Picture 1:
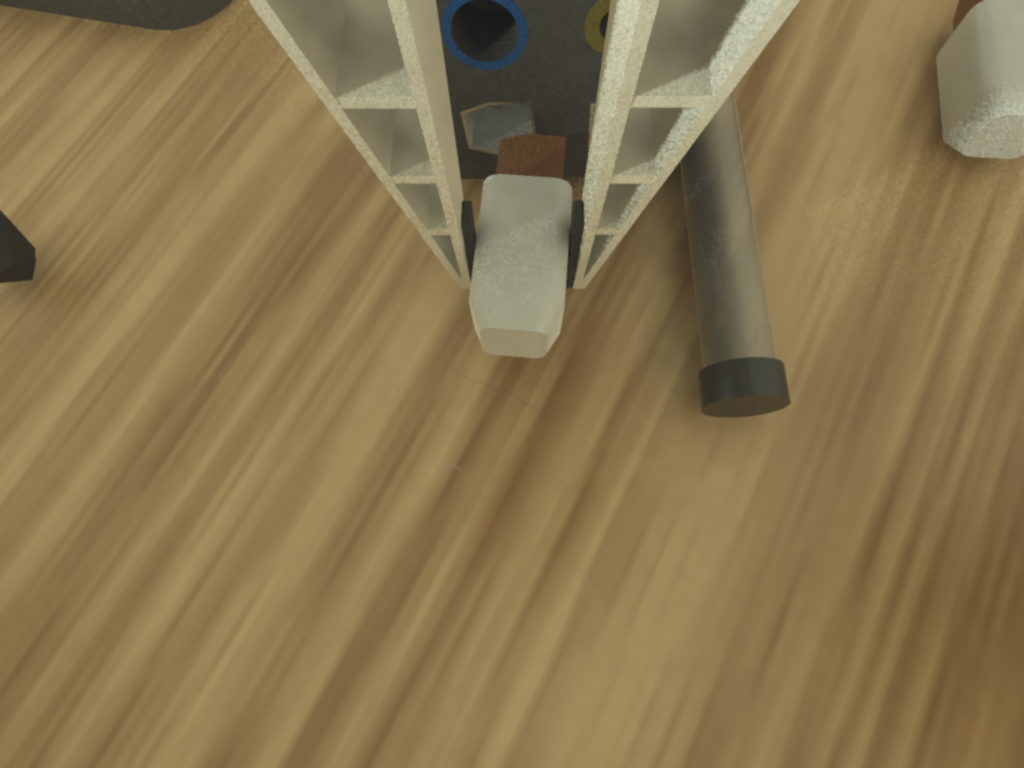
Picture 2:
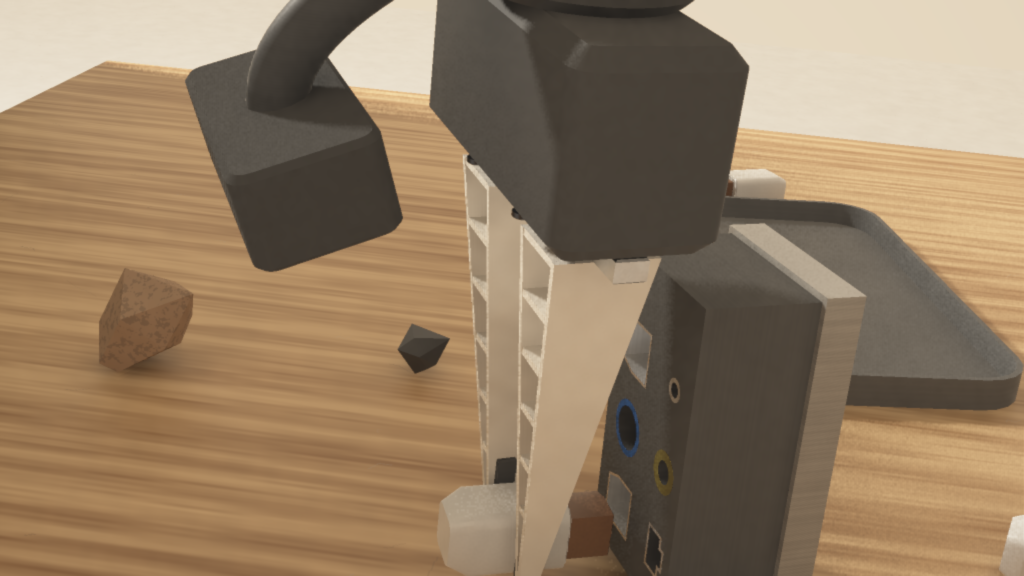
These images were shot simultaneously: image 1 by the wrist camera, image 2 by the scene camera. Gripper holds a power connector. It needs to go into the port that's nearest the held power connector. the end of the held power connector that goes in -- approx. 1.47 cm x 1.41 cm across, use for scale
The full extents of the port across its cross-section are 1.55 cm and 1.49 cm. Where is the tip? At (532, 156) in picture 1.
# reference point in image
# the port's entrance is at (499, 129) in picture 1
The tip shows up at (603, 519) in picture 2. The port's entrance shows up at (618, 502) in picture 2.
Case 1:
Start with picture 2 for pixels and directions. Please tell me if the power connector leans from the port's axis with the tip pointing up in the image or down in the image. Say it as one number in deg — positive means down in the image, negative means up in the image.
1
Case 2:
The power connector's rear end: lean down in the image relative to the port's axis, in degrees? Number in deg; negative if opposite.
-1
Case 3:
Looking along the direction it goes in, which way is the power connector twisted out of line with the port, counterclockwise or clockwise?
It's twisted 5° clockwise out of line.
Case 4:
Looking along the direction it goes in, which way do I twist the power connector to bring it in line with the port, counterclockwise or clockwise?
Twist it 5° counterclockwise.
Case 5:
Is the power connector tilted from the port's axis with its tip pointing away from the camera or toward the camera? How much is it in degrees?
toward, 2°
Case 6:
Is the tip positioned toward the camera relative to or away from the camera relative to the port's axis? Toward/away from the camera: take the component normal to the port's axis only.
toward
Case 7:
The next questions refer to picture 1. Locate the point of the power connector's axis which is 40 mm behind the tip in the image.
(517, 311)
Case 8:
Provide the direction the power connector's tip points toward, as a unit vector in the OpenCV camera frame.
[0.09, -0.95, 0.29]
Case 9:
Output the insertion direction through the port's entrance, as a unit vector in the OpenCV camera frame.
[0.04, -0.95, 0.29]
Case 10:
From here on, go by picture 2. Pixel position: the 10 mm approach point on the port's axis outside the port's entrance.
(586, 505)
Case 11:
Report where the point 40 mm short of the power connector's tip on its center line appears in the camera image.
(468, 531)
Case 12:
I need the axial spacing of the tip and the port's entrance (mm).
8.0 mm
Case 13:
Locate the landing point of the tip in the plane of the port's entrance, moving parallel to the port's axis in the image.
(628, 516)
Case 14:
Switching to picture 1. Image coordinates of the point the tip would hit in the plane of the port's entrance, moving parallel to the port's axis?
(533, 128)
